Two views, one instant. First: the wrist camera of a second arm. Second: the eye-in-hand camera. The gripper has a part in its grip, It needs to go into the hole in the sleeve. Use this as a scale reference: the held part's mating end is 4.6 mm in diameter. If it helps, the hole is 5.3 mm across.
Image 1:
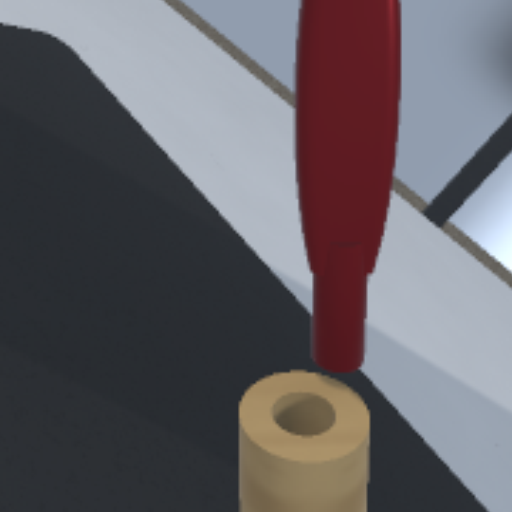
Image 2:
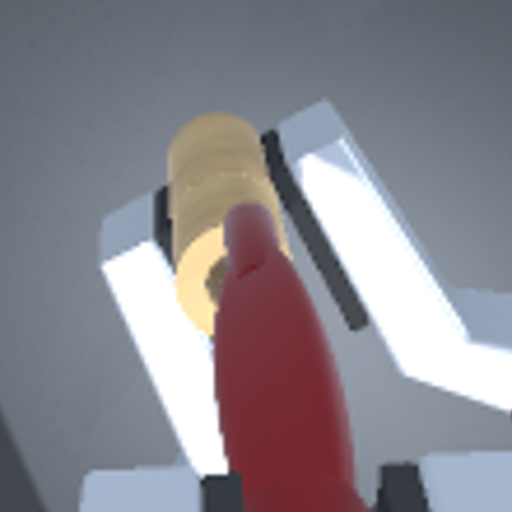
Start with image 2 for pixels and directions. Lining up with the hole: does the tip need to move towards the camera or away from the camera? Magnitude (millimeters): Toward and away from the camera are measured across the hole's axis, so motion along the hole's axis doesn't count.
away, 5.7 mm
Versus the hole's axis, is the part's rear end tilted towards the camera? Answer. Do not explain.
yes
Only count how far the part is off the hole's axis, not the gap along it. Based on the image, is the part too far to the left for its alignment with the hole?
No
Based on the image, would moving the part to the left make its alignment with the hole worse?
No
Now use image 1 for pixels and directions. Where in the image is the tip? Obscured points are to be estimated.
[337, 358]
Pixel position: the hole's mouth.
[303, 413]
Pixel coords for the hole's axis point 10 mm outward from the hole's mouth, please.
[305, 304]
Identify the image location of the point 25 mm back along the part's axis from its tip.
[346, 79]
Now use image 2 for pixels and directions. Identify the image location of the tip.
[248, 226]
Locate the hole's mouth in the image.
[235, 282]
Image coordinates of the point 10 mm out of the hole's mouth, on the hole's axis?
[245, 351]
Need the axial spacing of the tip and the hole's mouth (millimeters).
1.6 mm
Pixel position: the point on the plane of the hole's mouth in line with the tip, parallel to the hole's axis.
[246, 217]
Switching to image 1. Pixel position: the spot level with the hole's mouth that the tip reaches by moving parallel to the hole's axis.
[337, 374]
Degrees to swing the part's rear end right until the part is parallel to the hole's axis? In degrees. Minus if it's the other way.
0
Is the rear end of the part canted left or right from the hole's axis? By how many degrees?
0 degrees
